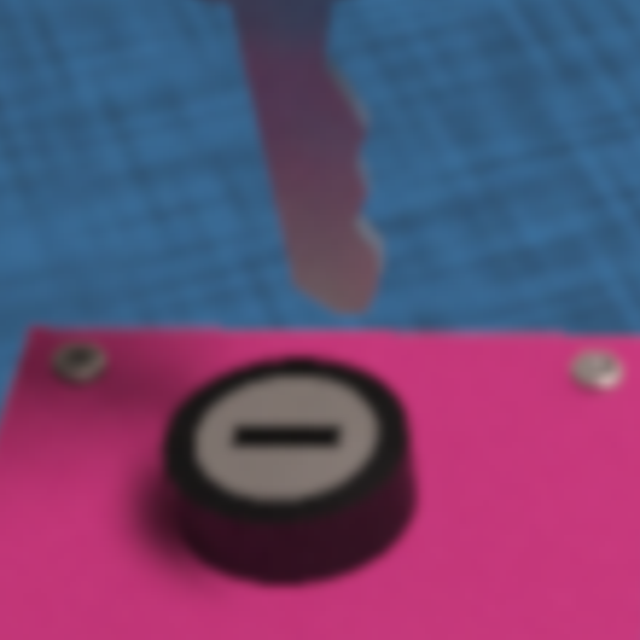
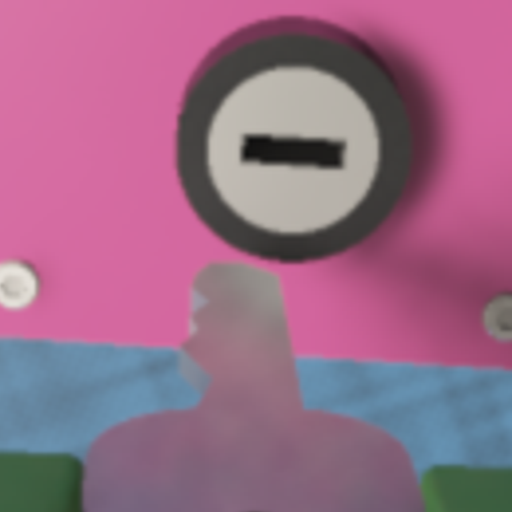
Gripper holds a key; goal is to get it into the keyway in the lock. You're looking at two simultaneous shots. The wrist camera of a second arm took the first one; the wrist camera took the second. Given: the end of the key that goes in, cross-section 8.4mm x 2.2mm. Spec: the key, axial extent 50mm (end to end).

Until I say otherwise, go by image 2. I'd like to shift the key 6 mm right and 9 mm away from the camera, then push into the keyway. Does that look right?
Not yet. That move goes the wrong way. Tilt the key's tail end 3° left, pivoting on its leading end. Twist it 2° clockwise, as seen from its tail end. Shift the key 6 mm right and 9 mm toward the camera. Then slide it straight in.
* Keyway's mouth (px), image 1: (286, 436)
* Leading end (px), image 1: (353, 304)
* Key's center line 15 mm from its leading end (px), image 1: (321, 152)
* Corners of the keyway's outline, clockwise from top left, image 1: (234, 424), (343, 426), (339, 448), (229, 447)
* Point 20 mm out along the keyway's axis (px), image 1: (251, 242)
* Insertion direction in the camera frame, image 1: [-0.03, 0.68, 0.74]
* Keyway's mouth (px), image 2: (293, 151)
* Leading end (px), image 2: (225, 273)
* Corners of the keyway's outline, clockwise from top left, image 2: (242, 132), (346, 139), (343, 169), (239, 162)
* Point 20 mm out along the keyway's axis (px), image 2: (298, 224)
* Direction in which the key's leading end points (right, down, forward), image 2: [-0.05, -0.38, 0.92]
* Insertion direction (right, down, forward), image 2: [0.01, -0.36, 0.93]
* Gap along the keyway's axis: 6 mm
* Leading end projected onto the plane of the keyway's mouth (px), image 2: (226, 248)
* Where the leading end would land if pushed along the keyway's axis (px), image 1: (362, 364)
